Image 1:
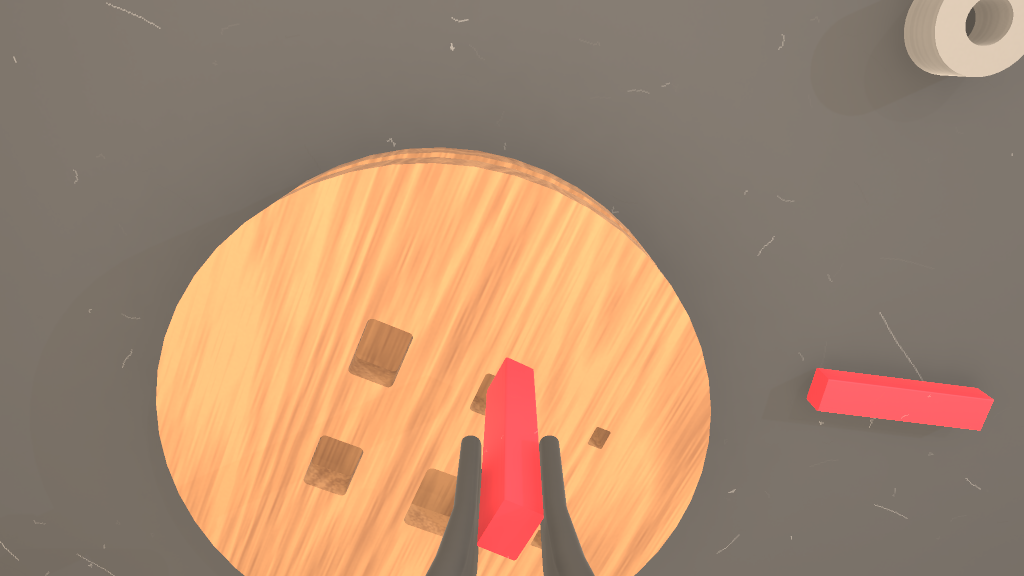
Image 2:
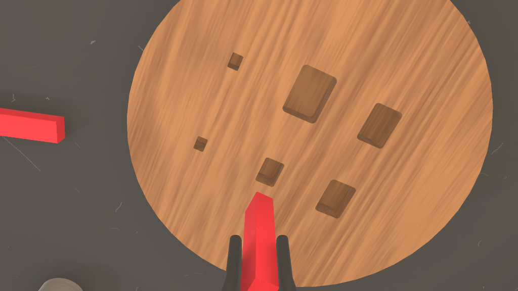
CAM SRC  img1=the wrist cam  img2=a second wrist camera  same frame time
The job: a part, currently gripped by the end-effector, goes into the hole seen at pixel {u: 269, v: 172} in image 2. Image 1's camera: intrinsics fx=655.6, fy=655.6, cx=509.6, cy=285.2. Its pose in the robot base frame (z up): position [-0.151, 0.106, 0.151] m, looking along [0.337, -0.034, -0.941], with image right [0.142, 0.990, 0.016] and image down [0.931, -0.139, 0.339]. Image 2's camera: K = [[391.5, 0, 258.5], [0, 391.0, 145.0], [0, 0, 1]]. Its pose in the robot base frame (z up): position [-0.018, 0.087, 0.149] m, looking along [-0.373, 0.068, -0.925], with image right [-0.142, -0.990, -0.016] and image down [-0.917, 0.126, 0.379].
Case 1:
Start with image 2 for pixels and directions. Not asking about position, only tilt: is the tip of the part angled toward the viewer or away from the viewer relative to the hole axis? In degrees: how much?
1° away
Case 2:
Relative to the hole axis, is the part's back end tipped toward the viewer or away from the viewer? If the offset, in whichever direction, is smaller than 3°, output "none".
none
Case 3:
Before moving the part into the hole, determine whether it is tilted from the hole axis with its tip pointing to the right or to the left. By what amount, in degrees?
1° left
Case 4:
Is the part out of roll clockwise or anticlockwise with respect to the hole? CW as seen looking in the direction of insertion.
Clockwise
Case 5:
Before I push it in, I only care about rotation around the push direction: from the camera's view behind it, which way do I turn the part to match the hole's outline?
Counterclockwise
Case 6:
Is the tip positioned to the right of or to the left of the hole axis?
Left
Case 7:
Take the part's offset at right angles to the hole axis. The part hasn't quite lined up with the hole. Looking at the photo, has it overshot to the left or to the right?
It has overshot to the left.
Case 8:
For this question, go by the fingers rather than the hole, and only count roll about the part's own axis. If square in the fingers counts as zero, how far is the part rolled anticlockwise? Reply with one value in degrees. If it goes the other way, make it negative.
-27
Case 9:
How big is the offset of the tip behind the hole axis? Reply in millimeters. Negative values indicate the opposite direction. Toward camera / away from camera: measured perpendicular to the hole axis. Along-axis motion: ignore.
8.6
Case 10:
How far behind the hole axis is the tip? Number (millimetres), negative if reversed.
8.6
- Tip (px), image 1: [510, 380]
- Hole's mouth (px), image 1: [492, 397]
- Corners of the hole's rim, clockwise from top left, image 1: [486, 372], [517, 384], [498, 421], [468, 409]
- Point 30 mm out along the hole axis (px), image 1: [491, 479]
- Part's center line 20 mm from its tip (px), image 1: [510, 436]
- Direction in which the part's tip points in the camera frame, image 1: [0.00, -0.36, 0.93]
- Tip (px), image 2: [259, 205]
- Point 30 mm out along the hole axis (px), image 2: [270, 218]
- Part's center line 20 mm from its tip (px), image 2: [259, 239]
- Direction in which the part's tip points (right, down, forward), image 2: [0.00, -0.36, 0.93]
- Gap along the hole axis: 8.7 mm
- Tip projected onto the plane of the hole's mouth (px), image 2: [259, 193]
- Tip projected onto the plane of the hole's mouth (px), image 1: [509, 362]
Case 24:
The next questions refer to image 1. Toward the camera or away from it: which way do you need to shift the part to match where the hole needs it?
Away
